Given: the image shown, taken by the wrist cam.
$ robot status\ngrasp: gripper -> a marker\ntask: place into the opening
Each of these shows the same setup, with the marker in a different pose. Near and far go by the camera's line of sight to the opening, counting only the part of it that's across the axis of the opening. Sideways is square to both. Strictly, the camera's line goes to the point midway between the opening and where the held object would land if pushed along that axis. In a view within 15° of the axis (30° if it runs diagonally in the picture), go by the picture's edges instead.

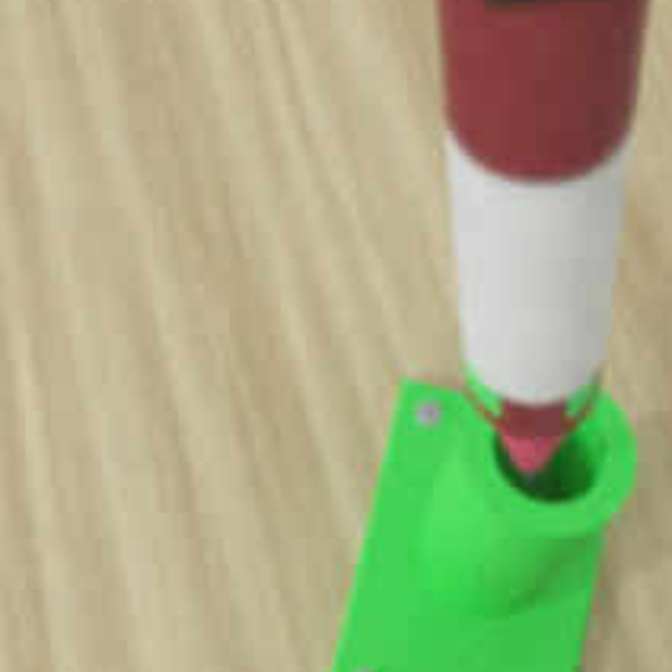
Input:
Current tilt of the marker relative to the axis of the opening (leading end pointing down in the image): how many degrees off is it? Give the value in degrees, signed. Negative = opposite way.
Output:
4.0
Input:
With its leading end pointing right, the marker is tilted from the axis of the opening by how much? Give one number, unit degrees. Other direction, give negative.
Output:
7.8
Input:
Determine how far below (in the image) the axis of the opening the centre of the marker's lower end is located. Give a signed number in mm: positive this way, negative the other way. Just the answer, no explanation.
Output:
3.8
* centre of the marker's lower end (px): [529, 473]
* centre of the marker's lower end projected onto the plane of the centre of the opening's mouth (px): [525, 480]

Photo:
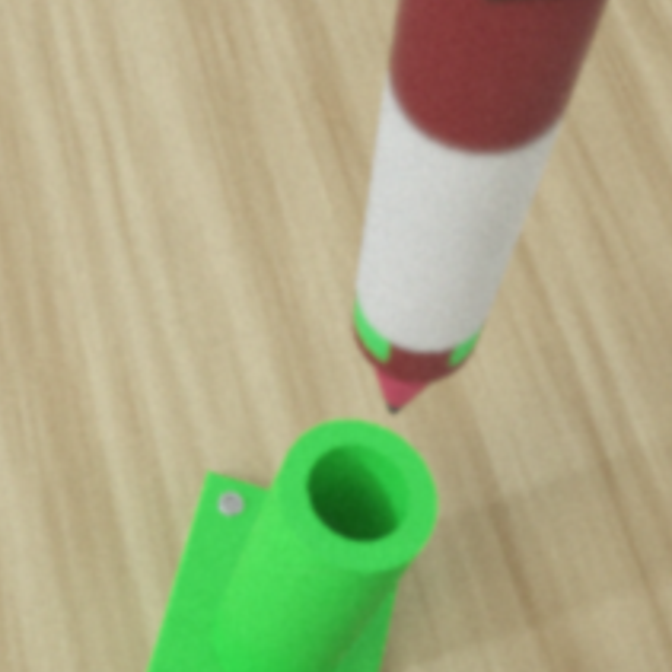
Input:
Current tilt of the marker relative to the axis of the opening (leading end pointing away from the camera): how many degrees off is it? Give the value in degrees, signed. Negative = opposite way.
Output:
12.8
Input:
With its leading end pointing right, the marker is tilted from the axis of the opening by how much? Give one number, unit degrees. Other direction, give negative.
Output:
4.0
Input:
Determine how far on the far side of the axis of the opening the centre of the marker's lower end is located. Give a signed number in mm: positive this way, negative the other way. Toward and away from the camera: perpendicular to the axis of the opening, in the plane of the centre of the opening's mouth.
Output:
5.0
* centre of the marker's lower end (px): [393, 409]
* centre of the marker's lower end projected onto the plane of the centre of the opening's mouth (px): [366, 458]

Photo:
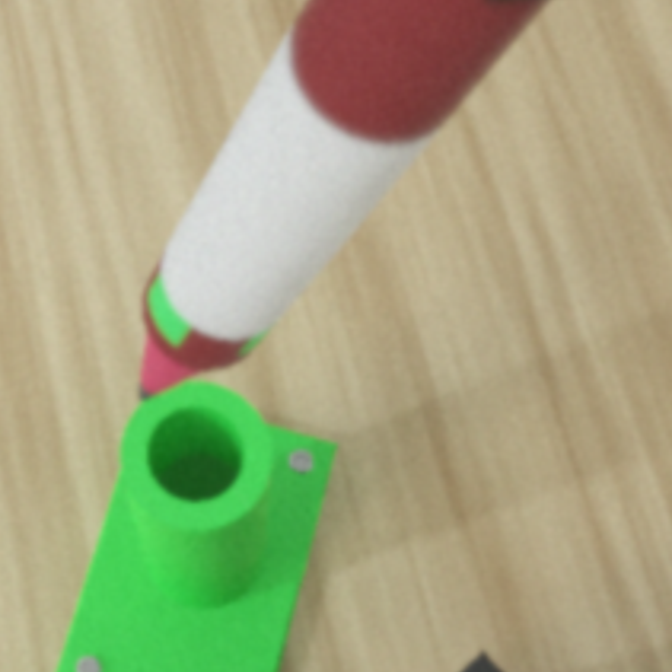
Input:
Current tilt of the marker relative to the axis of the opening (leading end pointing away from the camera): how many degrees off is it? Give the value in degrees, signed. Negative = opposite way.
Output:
2.7
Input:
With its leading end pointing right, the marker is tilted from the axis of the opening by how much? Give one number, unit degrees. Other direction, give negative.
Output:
-14.4
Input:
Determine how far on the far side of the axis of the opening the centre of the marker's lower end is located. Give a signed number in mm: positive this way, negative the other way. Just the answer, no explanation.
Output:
1.2
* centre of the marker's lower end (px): [143, 396]
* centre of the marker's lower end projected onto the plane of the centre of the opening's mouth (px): [153, 450]

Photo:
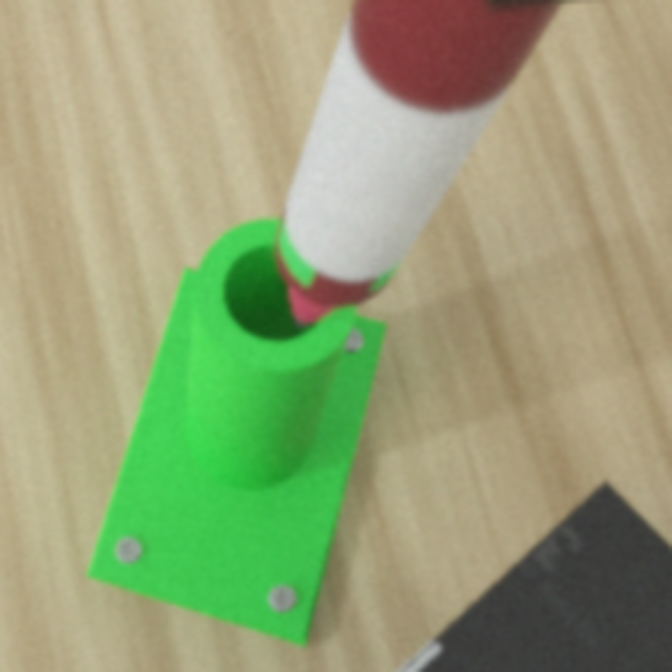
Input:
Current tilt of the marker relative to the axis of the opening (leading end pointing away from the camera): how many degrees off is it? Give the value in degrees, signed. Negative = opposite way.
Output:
5.0
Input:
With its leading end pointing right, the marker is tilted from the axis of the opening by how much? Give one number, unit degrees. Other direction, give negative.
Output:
-2.9
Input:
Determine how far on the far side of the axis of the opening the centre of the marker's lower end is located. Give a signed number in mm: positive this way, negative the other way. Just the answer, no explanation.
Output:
-3.4
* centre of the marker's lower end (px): [301, 322]
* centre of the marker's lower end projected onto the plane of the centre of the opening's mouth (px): [301, 323]

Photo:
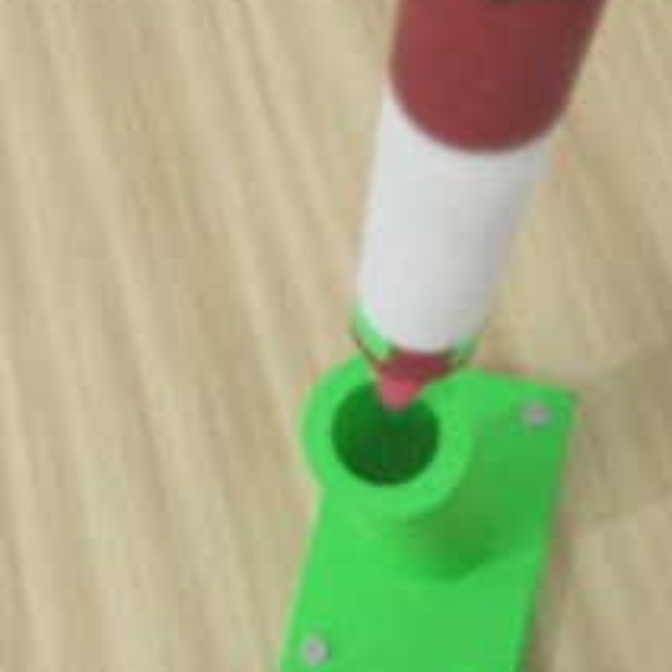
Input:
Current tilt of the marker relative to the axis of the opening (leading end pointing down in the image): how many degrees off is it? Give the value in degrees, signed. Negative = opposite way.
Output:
2.9
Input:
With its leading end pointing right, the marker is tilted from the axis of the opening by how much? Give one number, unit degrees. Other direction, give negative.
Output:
-11.1
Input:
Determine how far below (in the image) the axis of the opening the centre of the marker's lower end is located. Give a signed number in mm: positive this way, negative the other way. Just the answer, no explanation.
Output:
-2.7
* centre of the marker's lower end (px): [393, 409]
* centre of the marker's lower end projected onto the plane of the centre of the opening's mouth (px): [393, 410]

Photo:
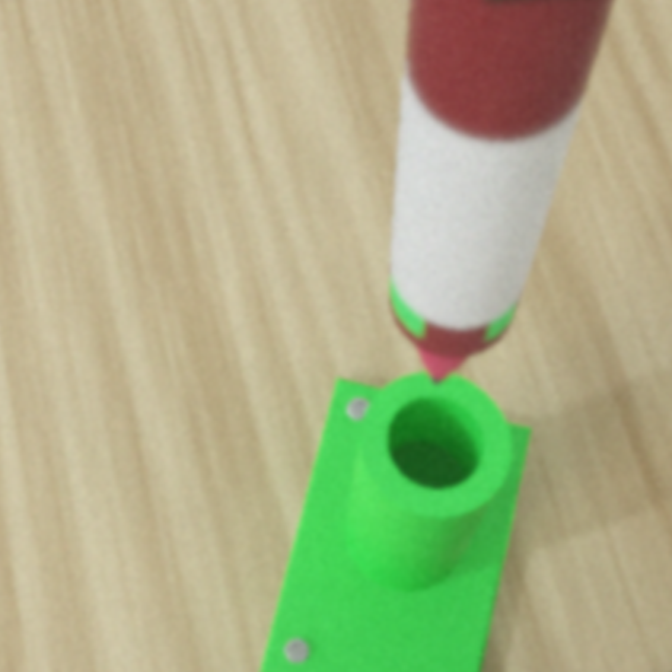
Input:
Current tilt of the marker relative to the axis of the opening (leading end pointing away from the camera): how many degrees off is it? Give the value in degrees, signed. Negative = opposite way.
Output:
1.9
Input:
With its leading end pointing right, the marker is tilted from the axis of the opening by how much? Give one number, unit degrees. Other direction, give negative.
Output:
1.5
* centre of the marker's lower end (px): [436, 380]
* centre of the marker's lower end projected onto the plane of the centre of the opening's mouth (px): [419, 438]

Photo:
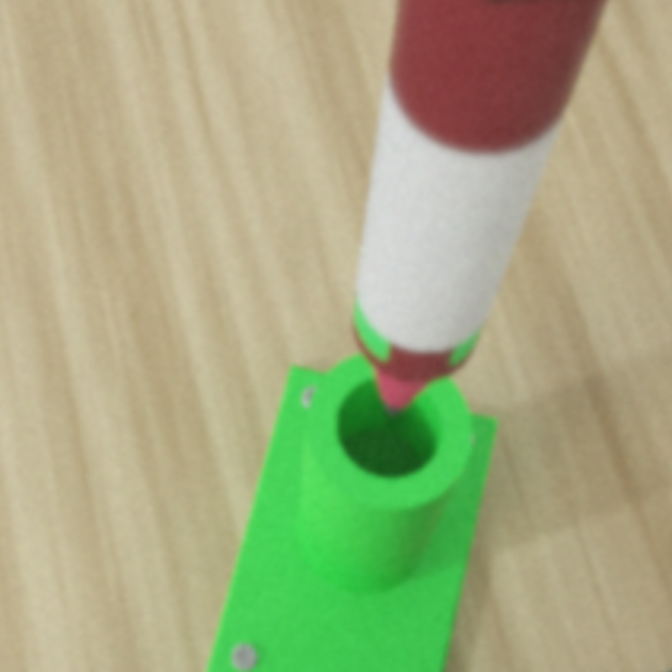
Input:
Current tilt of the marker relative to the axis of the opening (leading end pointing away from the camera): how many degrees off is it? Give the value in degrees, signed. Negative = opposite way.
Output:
0.0
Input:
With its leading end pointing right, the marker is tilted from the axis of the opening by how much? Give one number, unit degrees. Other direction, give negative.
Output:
0.0
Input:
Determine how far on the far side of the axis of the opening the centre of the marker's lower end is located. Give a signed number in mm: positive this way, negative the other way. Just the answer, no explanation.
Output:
0.0
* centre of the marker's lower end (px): [393, 409]
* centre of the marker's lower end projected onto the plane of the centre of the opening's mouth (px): [388, 426]

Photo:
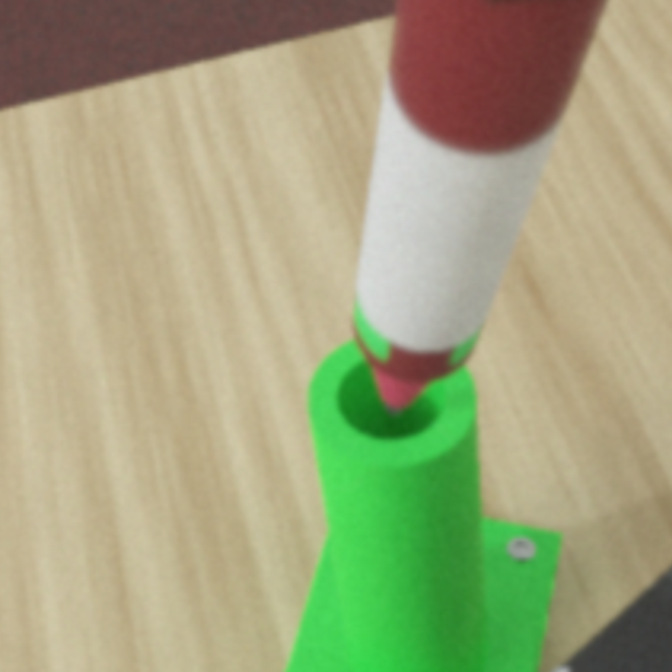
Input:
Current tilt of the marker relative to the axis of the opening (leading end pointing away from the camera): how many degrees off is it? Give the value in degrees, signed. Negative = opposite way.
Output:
20.7
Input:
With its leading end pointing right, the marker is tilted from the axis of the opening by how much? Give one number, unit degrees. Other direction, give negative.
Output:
-5.9
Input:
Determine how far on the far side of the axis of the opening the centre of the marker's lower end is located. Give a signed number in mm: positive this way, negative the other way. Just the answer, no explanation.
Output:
-2.4
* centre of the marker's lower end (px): [393, 409]
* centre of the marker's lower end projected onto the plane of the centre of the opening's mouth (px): [393, 411]
